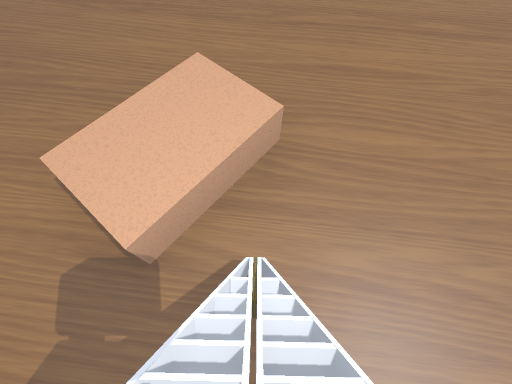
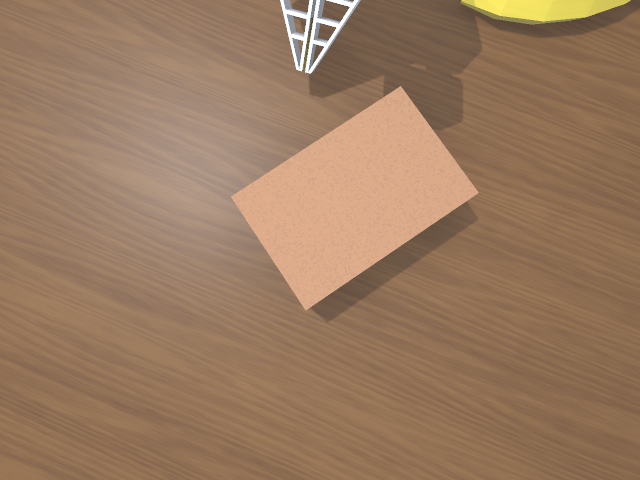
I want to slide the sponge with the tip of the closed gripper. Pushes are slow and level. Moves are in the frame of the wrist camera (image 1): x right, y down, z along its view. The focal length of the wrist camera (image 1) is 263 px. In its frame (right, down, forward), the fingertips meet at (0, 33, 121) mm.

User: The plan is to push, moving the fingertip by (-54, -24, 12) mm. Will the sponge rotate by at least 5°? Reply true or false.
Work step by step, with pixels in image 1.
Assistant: The push goes from (255, 264) to (148, 210).
In image 1, it goes mostly left.
The center of mass is at (176, 147).
The push's line passes below the center of mass.
Pushing left, below the center of mass, turns it clockwise.
Answer: true

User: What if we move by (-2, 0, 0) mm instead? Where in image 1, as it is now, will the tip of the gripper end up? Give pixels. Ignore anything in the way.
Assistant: (251, 265)

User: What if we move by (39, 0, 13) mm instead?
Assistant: (331, 257)

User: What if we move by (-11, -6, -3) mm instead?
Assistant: (230, 253)
